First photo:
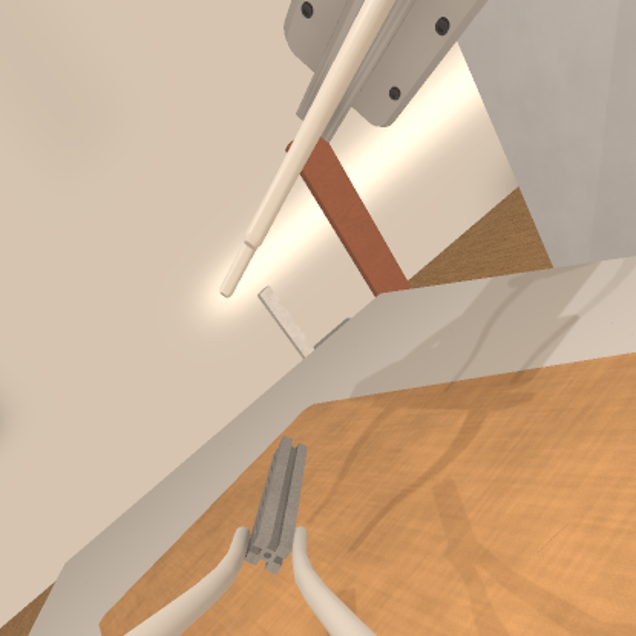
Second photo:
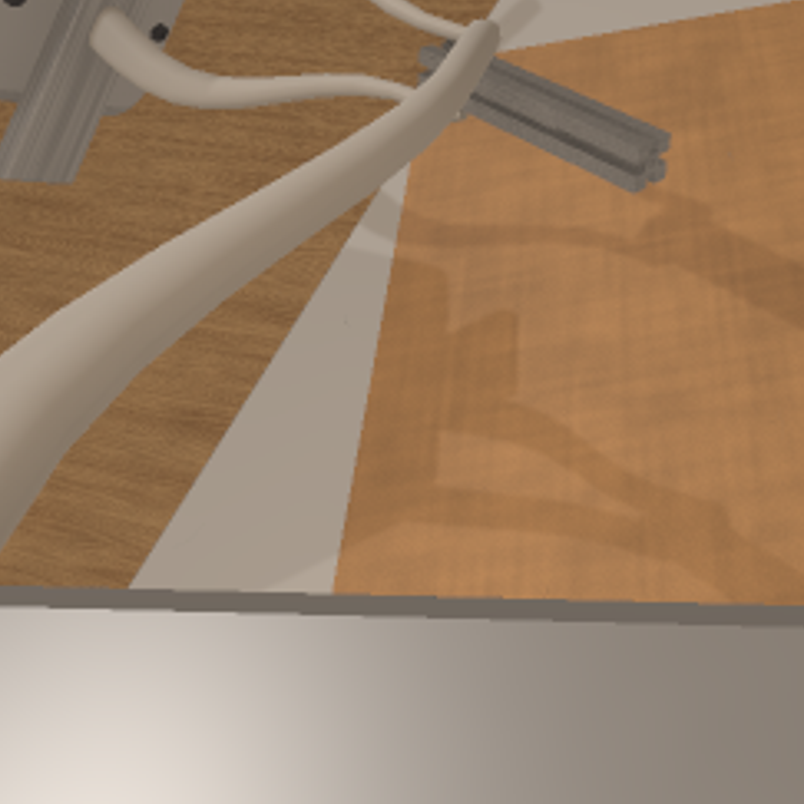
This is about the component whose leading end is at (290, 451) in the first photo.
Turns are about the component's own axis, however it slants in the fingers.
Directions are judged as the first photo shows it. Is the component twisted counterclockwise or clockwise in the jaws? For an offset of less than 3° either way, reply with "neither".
Clockwise
